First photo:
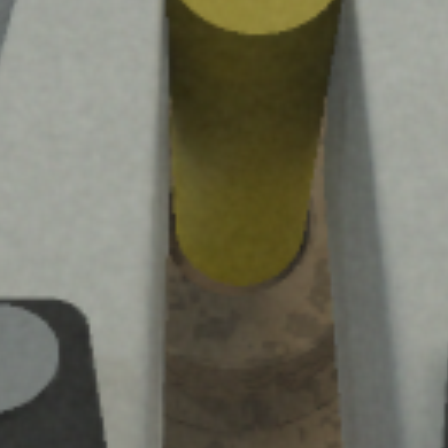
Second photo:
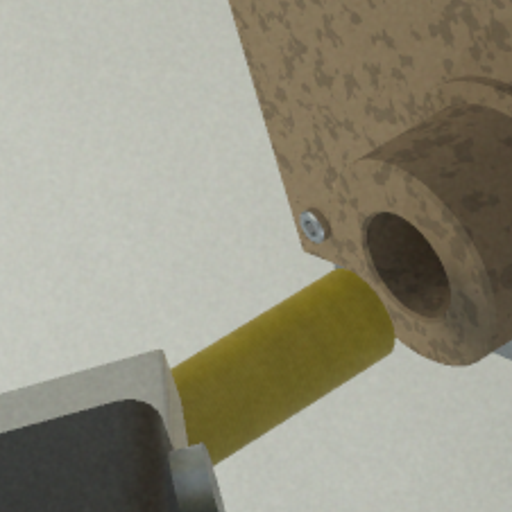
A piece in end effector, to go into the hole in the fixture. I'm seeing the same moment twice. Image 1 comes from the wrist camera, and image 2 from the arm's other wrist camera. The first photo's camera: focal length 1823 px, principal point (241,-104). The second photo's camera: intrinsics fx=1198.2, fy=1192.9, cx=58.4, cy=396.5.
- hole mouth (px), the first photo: (236,220)
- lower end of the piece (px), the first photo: (240,221)
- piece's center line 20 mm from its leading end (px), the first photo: (246,115)
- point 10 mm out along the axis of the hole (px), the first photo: (238,174)
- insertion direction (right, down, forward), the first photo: [-0.01, 0.46, 0.89]
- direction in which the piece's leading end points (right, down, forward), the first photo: [-0.02, 0.46, 0.89]
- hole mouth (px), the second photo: (404,267)
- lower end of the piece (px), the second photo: (360,313)
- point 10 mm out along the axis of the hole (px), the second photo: (314,324)
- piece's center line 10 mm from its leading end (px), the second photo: (265,371)
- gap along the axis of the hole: 6.8 mm
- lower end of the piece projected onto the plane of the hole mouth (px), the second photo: (421,274)
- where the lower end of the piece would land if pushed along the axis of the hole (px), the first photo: (238,251)
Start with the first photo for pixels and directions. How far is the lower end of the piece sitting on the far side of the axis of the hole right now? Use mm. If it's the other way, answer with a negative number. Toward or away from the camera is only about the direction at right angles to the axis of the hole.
-2.2
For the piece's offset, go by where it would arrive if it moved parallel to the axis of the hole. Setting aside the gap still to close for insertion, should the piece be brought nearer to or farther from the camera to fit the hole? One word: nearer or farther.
farther
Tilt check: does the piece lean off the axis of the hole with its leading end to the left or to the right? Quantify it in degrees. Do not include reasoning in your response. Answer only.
0.4° left
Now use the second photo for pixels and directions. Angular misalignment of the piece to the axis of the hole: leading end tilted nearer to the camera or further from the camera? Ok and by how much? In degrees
0.2° further
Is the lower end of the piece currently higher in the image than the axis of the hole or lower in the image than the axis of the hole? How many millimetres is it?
1.2 mm lower
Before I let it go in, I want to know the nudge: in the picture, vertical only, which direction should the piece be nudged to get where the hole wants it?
Up
